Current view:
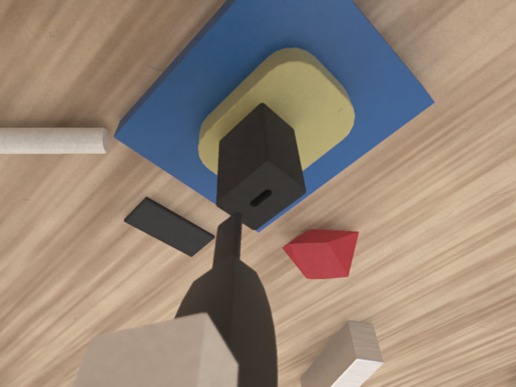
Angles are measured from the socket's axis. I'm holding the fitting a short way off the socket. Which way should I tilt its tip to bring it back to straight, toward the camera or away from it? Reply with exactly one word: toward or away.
toward

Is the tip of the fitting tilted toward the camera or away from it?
away

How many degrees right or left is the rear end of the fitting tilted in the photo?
3° left.

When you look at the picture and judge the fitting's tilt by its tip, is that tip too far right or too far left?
The tip is too far right.

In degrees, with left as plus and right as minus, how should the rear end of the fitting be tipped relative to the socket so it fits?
-3°

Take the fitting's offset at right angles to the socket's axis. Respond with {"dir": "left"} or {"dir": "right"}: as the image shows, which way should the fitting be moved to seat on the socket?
{"dir": "right"}

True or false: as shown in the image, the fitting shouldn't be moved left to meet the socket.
True

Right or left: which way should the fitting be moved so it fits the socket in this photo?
right

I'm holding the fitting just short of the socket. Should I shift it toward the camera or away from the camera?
I should shift it away from the camera.
